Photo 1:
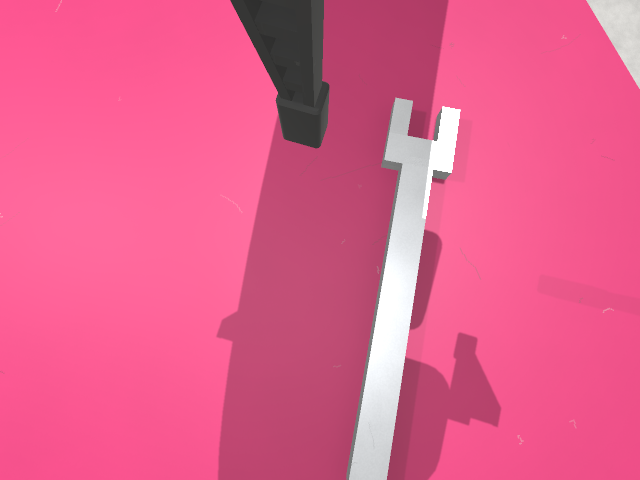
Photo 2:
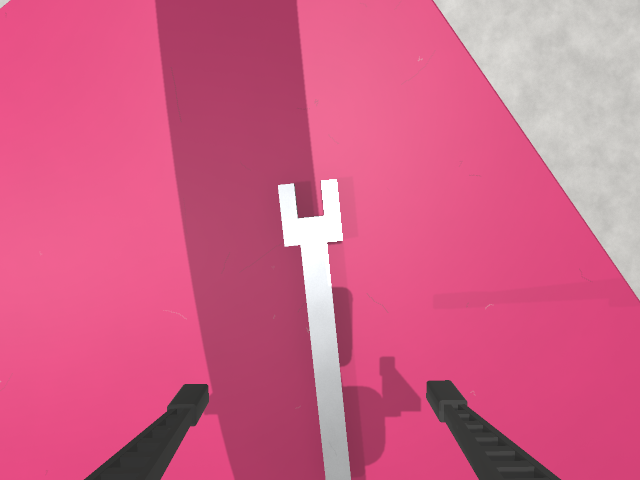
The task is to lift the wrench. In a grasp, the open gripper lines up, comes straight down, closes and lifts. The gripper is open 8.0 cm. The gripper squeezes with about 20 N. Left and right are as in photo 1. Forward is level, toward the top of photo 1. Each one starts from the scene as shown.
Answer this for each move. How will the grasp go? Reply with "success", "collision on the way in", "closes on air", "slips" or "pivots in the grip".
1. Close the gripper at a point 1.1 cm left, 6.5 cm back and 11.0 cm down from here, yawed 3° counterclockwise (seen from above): collision on the way in
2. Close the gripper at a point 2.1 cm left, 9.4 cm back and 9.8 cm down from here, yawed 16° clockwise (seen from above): pivots in the grip
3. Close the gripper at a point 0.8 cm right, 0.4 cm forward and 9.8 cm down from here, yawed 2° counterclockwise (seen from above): success
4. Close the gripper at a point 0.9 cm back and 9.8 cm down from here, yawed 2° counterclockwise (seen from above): success
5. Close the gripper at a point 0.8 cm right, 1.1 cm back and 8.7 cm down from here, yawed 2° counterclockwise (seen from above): closes on air
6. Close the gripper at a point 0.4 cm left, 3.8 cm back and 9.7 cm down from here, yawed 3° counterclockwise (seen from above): success
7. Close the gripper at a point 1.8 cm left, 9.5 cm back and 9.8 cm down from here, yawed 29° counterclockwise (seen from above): pivots in the grip
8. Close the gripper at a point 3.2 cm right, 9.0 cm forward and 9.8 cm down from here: closes on air
